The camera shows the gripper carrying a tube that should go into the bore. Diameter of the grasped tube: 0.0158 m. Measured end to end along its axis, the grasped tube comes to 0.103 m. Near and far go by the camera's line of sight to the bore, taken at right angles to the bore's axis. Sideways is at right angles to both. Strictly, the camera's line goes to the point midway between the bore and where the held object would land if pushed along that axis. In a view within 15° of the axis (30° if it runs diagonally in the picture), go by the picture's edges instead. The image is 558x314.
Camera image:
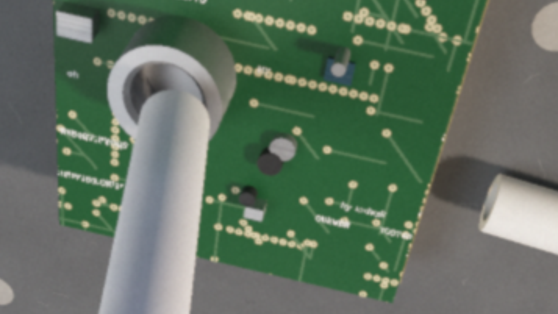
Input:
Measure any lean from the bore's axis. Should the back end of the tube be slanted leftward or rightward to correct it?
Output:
It should be slanted leftward.

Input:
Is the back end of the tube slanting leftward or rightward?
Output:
It slants rightward.

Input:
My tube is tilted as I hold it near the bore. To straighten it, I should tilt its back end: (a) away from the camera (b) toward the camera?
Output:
a

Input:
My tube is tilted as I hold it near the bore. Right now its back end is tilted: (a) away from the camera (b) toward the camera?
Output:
b

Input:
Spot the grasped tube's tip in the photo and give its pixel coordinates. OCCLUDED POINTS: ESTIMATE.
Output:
(174, 121)

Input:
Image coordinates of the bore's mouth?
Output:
(164, 101)

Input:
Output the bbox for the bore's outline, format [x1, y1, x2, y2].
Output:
[128, 66, 200, 134]

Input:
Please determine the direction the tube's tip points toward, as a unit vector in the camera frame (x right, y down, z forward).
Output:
[0.02, -0.71, 0.71]

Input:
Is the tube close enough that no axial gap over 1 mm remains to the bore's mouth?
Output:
no

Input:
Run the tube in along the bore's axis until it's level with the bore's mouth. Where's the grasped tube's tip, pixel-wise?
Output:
(181, 108)

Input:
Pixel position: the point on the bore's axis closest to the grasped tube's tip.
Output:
(157, 114)

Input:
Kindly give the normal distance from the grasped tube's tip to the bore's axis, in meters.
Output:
0.0042 m
